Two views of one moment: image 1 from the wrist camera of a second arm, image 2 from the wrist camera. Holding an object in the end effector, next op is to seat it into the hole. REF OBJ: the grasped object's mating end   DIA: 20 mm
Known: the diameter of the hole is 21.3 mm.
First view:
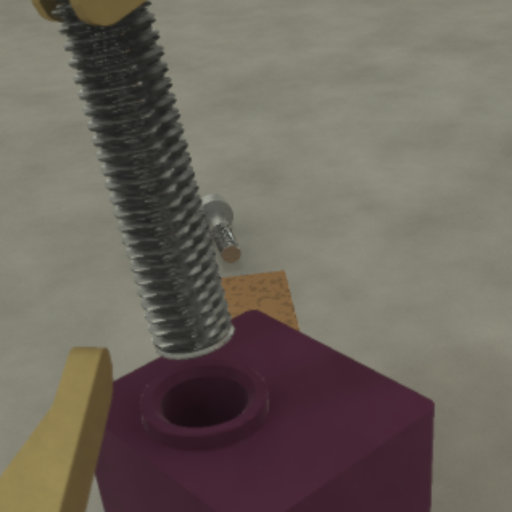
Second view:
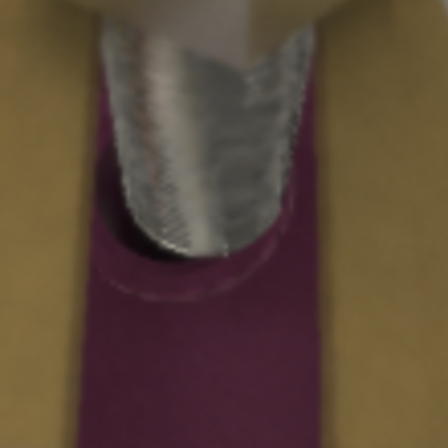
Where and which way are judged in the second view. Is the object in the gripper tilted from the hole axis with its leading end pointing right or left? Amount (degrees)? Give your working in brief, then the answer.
Leading end at [205, 180]
50 mm back along its center line: [208, 38]
If it were straight, that would be at [131, 64]
The difference has a component of 76.1 px right
At about 10.63 px/mm, that's 76.1 / 10.63 = 7.2 mm
Its upper end leans asin(7.2 / 50) = 8° that way, so its leading end points left
Answer: left, 8°

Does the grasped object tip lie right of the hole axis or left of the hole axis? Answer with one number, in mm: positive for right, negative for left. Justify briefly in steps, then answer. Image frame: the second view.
Leading end at [205, 180], hole at [172, 178]
Gap along the axis ≈ 11.5 mm
Pushed straight in, it lands at [217, 199]
Its miss has a component of 45.6 px right
Scale that way ≈ 7.74 px/mm
Offset = 45.6 / 7.74 = 5.9 mm
Answer: 5.9

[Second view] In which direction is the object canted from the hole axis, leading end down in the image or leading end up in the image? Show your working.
Leading end at [205, 180]
50 mm back along its center line: [208, 38]
If it were straight, that would be at [131, 64]
The difference has a component of 23.2 px up in the image
At about 10.25 px/mm, that's 23.2 / 10.25 = 2.3 mm
Its upper end leans asin(2.3 / 50) = 3° that way, so its leading end points down in the image
Answer: down

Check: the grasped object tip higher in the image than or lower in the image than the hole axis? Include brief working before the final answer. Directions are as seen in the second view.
Leading end at [205, 180], hole at [172, 178]
Gap along the axis ≈ 11.5 mm
Pushed straight in, it lands at [217, 199]
Its miss has a component of 23.0 px down in the image
Scale that way ≈ 7.58 px/mm
Offset = 23.0 / 7.58 = 3.0 mm
Answer: lower
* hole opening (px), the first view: [203, 394]
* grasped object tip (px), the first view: [194, 340]
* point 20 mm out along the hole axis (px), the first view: [192, 324]
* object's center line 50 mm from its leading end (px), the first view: [138, 135]
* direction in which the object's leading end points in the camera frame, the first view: [0.19, 0.84, 0.51]
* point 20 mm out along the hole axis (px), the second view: [145, 141]
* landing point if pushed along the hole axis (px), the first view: [200, 379]
